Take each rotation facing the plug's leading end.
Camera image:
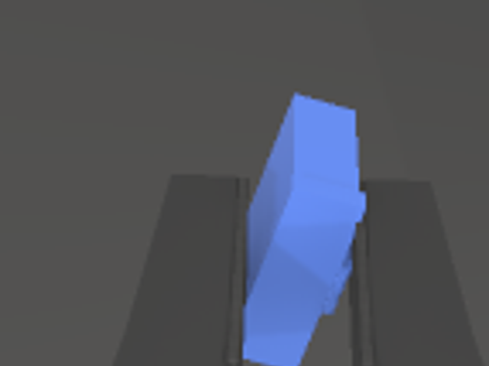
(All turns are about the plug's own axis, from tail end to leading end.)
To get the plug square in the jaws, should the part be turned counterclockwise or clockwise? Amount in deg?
17° clockwise
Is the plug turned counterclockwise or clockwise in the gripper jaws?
counterclockwise
